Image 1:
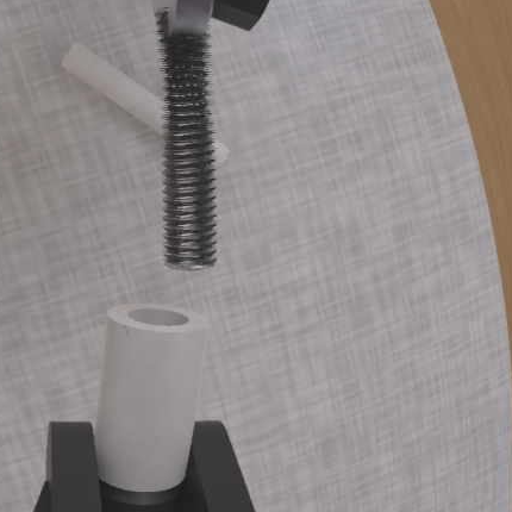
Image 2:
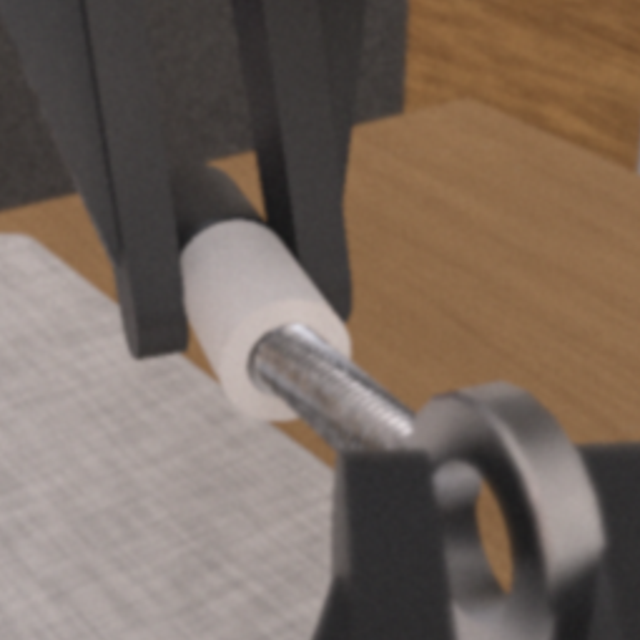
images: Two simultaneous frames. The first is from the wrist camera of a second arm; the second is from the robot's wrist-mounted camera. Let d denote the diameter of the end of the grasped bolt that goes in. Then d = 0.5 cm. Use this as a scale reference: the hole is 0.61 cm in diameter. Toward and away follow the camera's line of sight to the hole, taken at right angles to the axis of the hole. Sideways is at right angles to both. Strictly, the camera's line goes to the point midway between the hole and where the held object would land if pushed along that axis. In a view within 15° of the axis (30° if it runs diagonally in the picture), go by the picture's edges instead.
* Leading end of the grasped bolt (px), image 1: [189, 263]
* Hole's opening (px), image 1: [158, 316]
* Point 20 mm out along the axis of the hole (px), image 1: [175, 107]
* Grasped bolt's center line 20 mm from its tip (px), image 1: [183, 34]
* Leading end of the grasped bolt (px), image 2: [287, 355]
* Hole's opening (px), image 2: [286, 361]
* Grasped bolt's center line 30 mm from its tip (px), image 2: [520, 559]
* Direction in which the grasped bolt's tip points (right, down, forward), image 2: [-0.32, -0.13, 0.94]
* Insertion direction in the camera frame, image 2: [-0.21, -0.23, 0.95]
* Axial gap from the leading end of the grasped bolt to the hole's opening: 6.1 mm
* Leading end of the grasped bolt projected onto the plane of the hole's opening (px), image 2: [264, 319]
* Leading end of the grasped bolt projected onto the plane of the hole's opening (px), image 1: [182, 328]
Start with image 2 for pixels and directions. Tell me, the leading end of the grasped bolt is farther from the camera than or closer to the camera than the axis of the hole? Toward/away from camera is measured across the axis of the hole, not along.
Closer
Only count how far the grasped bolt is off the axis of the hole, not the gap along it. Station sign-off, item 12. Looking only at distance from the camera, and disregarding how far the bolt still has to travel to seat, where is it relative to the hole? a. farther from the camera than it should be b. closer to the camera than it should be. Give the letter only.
b
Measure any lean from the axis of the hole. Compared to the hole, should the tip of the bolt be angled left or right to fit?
Right.
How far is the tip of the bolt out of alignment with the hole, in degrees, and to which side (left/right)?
8 degrees, left
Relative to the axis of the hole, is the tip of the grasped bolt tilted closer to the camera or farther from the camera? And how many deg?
Farther, 1°
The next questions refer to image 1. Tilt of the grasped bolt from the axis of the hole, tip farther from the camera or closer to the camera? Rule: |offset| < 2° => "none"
Farther
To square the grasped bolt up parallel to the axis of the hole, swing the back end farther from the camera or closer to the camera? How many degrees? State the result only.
Farther, 6°
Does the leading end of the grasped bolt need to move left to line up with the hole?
Yes
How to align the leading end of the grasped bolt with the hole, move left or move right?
Left
